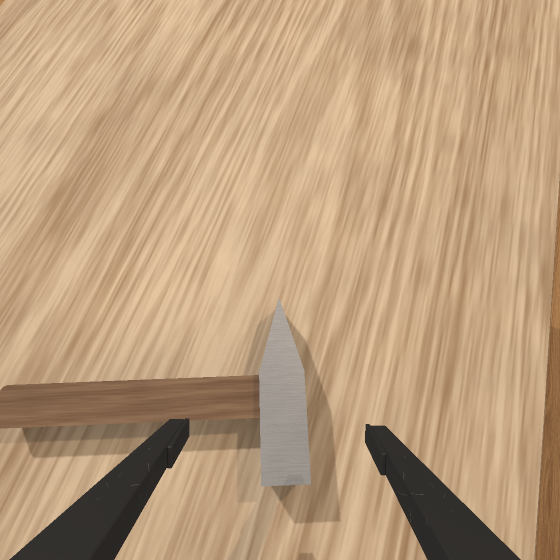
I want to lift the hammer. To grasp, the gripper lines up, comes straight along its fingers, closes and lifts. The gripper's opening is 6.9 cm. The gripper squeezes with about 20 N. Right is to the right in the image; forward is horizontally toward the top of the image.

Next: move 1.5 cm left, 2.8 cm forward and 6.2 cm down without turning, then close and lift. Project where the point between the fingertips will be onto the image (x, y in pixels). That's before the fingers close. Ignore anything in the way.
(253, 365)

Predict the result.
It's held firmly, and lifts cleanly.

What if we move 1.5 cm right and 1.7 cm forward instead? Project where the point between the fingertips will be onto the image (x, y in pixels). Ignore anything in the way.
(314, 383)

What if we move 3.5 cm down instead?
(277, 422)

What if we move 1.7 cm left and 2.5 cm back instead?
(232, 502)

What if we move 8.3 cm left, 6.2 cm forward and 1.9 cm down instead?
(113, 290)

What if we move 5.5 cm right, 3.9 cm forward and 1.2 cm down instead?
(394, 335)

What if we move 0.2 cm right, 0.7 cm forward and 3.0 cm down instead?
(281, 405)

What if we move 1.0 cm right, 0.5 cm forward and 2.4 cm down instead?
(299, 412)
